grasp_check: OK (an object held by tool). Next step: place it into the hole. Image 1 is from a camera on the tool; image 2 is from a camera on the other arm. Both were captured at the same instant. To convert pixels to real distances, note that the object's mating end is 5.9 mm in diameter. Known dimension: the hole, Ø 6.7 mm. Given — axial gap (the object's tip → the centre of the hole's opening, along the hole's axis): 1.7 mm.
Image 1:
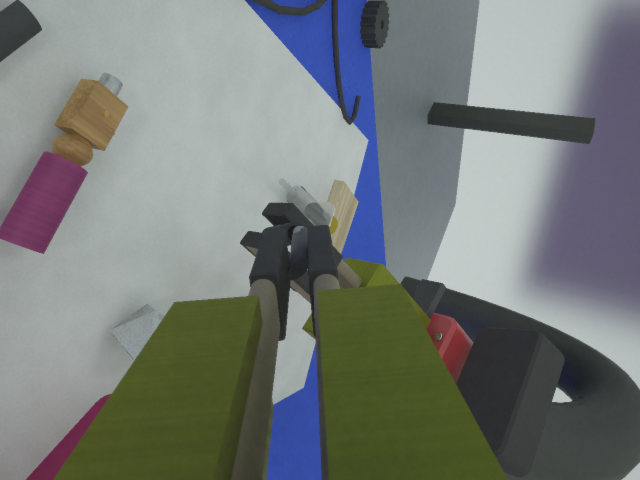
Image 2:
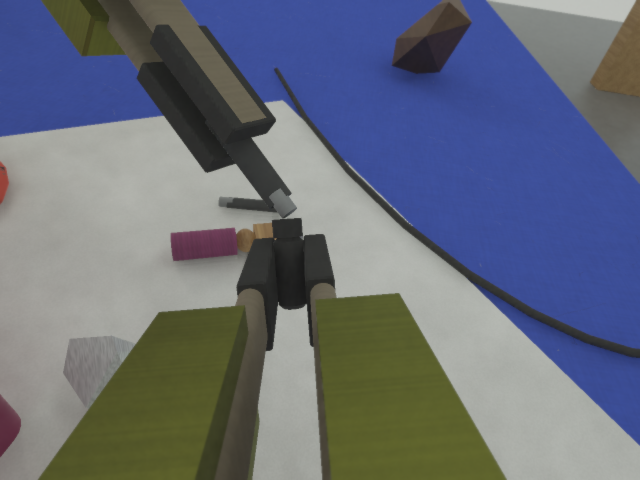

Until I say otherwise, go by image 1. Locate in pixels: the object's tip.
(300, 232)
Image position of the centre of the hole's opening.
(294, 233)
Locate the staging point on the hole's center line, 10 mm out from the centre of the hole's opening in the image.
(305, 231)
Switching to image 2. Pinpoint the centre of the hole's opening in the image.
(286, 218)
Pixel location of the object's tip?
(289, 213)
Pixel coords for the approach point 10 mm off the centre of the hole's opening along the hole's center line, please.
(284, 187)
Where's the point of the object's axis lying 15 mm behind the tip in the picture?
(261, 175)
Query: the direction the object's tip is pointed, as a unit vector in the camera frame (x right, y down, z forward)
[0.60, 0.80, -0.05]
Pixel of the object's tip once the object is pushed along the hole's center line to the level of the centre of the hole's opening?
(290, 218)
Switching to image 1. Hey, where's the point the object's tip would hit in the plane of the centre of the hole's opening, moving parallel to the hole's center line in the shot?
(298, 232)
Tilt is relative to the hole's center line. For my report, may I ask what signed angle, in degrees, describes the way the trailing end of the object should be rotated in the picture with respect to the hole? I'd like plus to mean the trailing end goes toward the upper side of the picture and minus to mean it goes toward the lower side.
+16°
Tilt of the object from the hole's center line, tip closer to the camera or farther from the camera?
farther
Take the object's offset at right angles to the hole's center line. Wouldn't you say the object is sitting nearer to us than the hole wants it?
No
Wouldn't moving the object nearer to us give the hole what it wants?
Yes
